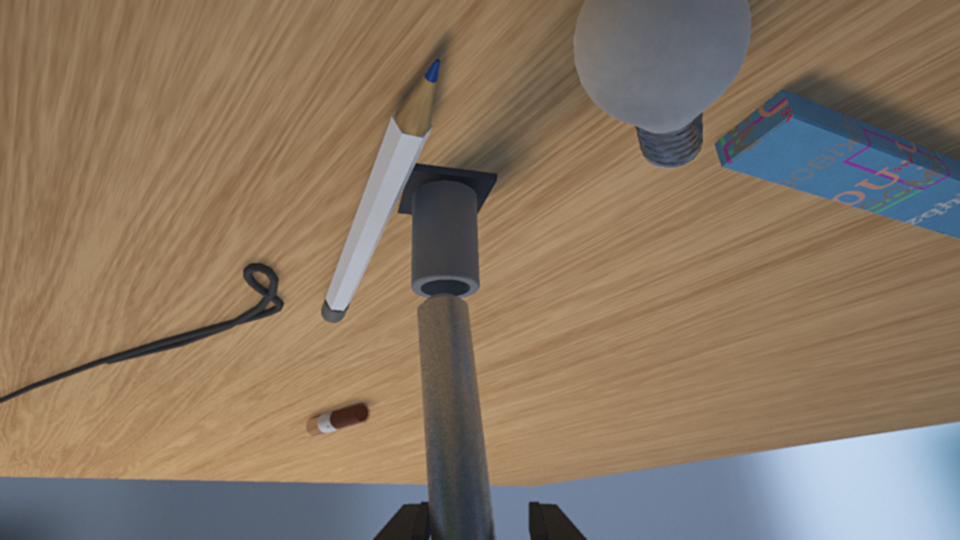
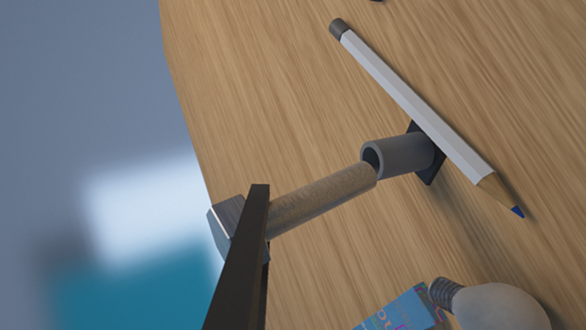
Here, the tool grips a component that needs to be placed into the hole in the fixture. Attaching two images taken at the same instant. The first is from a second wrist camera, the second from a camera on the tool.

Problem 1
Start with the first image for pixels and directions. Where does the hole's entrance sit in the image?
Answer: (445, 288)
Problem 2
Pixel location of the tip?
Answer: (442, 302)
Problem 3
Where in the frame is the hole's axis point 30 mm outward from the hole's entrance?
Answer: (446, 395)
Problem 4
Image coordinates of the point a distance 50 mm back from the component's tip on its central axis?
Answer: (460, 508)
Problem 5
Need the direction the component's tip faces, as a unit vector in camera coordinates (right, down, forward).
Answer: [-0.12, -0.84, 0.54]
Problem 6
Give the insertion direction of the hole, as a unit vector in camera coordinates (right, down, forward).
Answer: [-0.03, -0.92, 0.39]
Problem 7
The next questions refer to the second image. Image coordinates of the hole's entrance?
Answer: (370, 161)
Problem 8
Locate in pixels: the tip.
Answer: (369, 173)
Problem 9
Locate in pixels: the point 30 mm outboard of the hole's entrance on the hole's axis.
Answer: (314, 174)
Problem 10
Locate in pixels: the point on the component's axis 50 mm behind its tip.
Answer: (271, 219)
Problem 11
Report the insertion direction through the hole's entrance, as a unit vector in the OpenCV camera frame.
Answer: [0.92, -0.19, 0.34]
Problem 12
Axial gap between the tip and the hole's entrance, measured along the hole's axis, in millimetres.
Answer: 8 mm
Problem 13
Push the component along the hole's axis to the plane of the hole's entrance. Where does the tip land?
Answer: (383, 170)
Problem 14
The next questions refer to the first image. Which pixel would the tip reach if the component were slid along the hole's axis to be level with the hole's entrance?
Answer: (441, 275)
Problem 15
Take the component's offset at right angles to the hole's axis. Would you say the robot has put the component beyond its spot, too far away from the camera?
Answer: No
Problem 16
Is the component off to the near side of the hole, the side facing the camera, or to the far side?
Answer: near
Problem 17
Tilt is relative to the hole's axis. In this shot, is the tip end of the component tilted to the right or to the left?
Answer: It's tilted to the left.
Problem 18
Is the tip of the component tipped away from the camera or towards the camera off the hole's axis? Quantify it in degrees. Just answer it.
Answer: Away, 10°
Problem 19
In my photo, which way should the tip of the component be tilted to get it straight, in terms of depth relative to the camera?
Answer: Toward the camera
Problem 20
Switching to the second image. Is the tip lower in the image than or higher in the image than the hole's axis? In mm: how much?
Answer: Lower, 5 mm
